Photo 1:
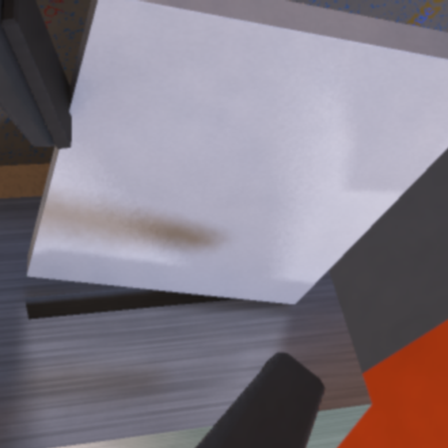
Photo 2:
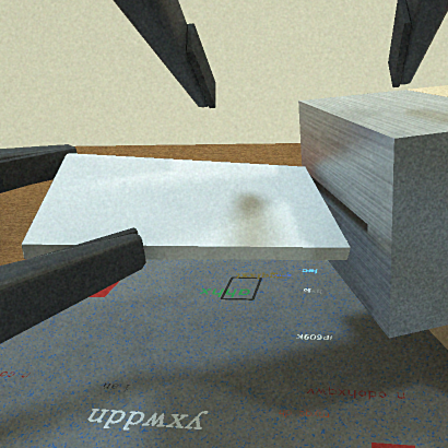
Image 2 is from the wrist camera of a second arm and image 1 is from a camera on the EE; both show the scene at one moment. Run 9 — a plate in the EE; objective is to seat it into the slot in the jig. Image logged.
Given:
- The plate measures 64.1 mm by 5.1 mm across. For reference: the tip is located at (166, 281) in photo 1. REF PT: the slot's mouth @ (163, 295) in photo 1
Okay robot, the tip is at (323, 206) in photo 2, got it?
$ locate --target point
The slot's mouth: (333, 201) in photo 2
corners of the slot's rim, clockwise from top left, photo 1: (24, 297), (286, 274), (292, 293), (28, 319)
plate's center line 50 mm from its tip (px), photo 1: (225, 182)
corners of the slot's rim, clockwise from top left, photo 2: (309, 174), (367, 224), (367, 240), (309, 186)
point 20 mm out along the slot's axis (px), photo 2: (285, 209)
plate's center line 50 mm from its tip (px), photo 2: (196, 202)
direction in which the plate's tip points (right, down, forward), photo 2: [0.97, 0.03, 0.25]
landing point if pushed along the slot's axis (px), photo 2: (333, 205)
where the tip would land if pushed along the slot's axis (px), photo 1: (163, 290)

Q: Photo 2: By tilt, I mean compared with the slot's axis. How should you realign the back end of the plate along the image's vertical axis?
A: Tilt it down

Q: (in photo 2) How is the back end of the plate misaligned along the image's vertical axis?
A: Tilted up

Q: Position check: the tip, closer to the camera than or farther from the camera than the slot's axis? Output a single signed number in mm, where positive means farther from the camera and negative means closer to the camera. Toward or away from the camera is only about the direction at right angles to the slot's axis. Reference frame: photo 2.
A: 0.7

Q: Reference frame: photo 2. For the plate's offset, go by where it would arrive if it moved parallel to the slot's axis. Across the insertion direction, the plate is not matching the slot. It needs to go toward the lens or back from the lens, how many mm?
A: Toward the lens, 0.7 mm.

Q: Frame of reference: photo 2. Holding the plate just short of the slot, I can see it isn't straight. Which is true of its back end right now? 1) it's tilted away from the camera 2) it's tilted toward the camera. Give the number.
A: 2

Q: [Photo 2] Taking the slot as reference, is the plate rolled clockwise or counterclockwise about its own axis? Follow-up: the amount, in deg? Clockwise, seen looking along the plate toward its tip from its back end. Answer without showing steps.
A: clockwise, 11.0 degrees

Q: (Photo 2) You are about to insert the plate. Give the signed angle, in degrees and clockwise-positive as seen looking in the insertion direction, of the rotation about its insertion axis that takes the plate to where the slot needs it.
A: -11.0°

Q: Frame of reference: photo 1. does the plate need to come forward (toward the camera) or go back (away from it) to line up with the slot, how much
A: forward, 1.4 mm

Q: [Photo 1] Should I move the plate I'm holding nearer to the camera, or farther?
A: I should move it nearer.
